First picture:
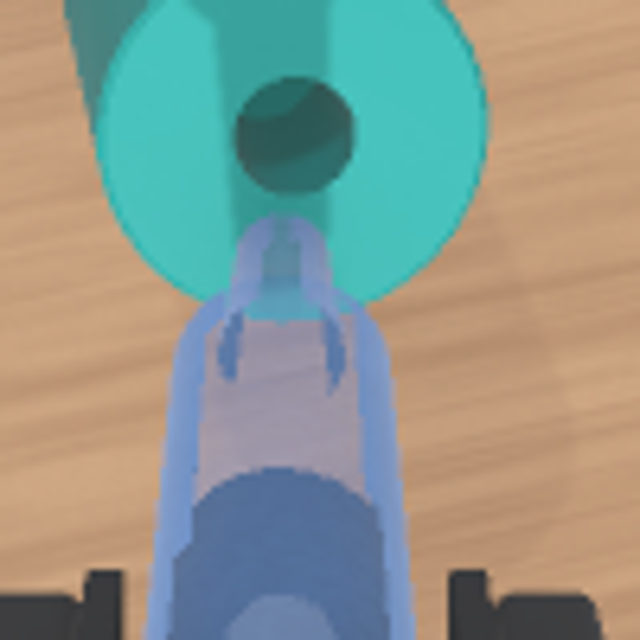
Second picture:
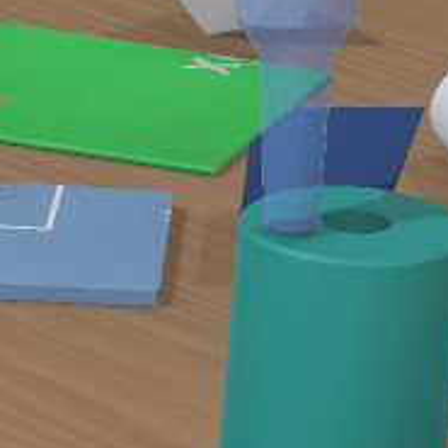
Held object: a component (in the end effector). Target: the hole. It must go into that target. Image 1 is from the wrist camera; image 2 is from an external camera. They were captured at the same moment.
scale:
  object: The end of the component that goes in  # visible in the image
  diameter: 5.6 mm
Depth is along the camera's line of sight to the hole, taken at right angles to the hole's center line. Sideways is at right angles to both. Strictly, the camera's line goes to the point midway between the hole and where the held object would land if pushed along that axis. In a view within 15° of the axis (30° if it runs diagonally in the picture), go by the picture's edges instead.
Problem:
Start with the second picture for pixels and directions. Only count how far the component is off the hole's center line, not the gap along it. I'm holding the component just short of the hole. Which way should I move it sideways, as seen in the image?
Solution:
Right.
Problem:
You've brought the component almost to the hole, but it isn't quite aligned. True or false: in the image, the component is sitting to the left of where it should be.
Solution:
True
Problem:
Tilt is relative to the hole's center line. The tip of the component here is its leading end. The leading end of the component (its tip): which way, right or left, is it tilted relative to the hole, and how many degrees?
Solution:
Right, 4°
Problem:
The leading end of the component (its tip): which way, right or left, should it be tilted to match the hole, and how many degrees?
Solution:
Left, 4°
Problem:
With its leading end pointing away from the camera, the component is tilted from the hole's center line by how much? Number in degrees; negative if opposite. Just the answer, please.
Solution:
-6
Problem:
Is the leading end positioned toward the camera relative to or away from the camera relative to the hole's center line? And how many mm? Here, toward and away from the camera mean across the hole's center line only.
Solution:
Toward, 3.1 mm
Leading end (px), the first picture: (282, 258)
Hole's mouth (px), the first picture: (295, 136)
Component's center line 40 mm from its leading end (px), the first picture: (280, 591)
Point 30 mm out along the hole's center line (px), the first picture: (388, 343)
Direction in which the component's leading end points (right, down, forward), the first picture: [0.00, -0.36, 0.93]
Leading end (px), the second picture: (292, 225)
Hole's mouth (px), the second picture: (356, 221)
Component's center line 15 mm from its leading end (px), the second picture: (296, 45)
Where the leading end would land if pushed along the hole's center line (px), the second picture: (292, 230)
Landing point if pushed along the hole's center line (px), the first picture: (281, 255)
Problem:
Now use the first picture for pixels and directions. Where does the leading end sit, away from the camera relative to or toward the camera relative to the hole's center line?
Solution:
Away
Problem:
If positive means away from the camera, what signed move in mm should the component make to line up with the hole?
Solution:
-5.3 mm
